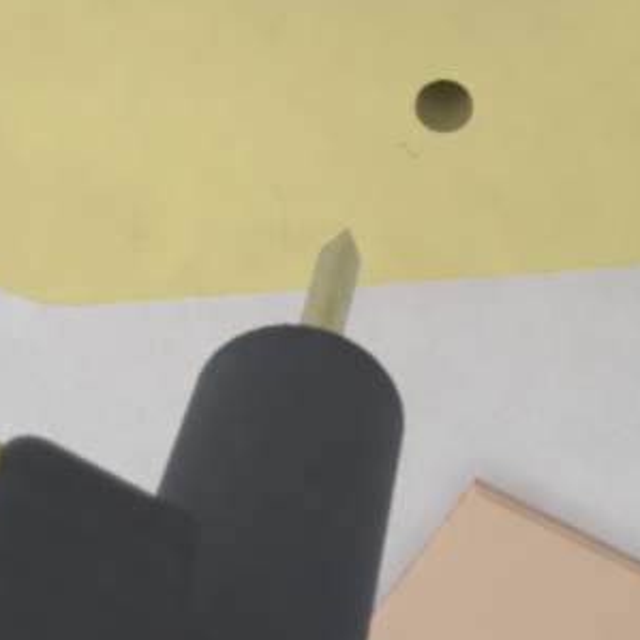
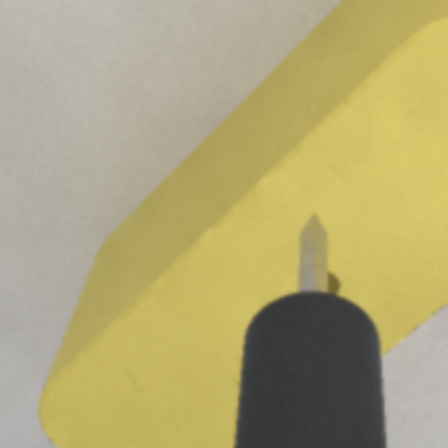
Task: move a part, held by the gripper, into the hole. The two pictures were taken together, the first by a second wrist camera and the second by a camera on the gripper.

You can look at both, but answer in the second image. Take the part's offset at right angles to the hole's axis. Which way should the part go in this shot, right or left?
It should go right.
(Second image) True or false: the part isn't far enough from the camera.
True
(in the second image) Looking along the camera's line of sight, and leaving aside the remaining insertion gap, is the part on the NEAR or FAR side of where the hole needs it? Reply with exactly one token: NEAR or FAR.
NEAR
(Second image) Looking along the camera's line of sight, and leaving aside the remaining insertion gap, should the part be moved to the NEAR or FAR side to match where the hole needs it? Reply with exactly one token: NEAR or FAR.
FAR
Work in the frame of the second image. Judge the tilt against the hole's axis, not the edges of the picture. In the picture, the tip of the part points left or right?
left
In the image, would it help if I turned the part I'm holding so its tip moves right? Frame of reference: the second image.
Yes
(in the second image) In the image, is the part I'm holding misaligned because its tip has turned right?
No
